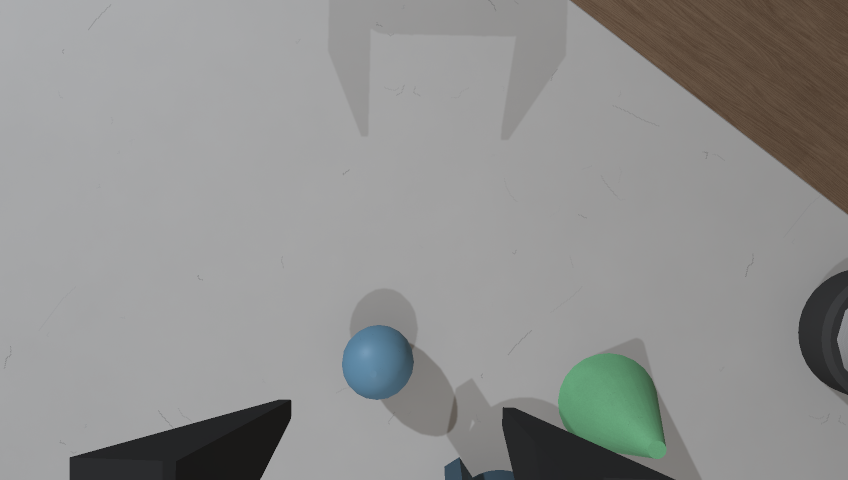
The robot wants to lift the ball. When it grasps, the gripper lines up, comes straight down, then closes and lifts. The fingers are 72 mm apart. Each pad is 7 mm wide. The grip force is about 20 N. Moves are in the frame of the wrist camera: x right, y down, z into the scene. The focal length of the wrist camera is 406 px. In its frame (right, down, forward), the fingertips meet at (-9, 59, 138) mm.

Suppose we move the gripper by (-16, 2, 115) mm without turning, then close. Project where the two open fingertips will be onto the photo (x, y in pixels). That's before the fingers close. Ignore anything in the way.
(325, 336) and (440, 339)

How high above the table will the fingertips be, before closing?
36 mm

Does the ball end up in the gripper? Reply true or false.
false

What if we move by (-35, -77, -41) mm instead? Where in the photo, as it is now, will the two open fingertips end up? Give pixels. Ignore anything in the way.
(91, 159) and (389, 166)

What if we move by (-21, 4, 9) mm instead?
(241, 409) and (439, 416)

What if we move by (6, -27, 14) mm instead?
(318, 322) and (510, 328)

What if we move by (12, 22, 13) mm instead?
(333, 453) and (527, 460)
